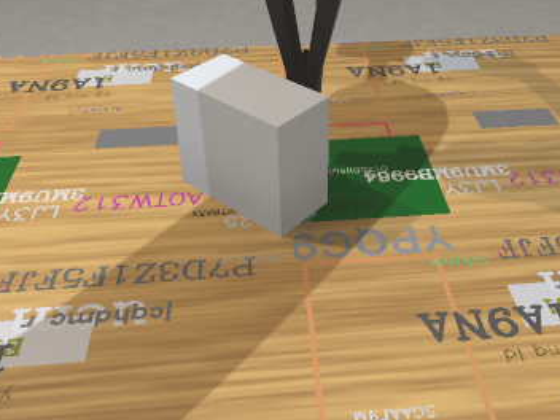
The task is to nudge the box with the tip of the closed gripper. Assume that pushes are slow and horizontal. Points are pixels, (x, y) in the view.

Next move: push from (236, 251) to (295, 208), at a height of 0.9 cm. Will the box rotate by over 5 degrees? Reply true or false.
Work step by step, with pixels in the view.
In the view, it goes mostly right.
The center of mass is at (251, 141). Projected to the push's height, it's at (253, 178).
The push's line passes below the center of mass.
Pushing right, below the center of mass, turns it counterclockwise.
Answer: true
